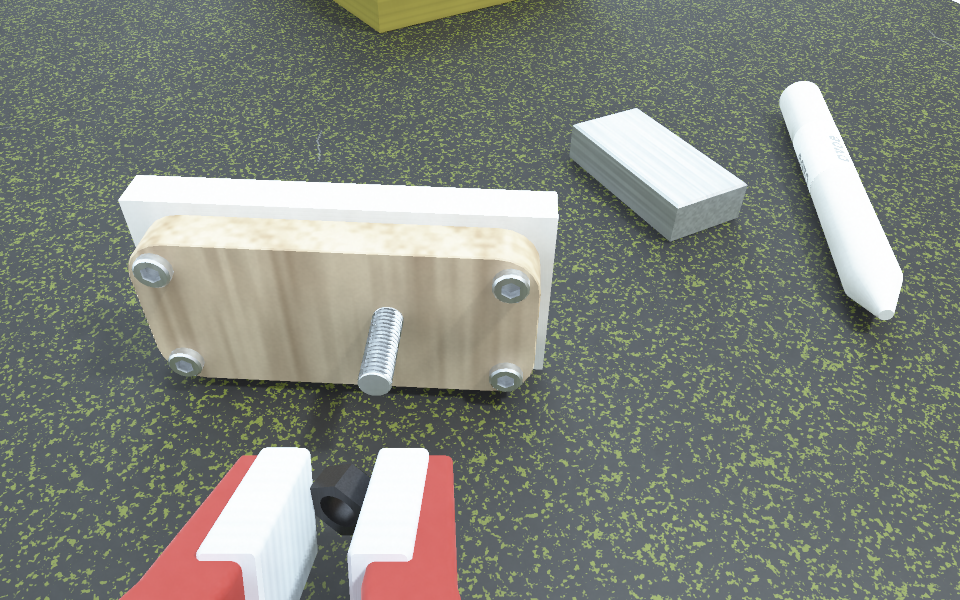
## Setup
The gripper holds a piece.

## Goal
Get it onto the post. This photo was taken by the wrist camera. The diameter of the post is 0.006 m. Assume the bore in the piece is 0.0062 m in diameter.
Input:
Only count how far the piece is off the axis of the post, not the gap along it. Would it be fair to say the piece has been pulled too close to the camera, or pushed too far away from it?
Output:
pushed
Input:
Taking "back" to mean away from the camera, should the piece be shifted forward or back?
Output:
forward
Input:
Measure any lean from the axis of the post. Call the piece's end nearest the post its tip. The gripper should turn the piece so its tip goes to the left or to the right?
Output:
So the tip goes to the left.
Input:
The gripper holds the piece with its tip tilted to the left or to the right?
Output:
The tip is tilted to the right.
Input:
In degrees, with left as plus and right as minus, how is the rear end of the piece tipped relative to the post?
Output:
+21.8°
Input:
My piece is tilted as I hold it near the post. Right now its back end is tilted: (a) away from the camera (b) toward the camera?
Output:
b
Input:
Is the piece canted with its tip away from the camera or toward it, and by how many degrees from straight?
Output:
Tip away from the camera, 2.5°
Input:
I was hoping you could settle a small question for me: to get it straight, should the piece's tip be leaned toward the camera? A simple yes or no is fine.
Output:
Yes
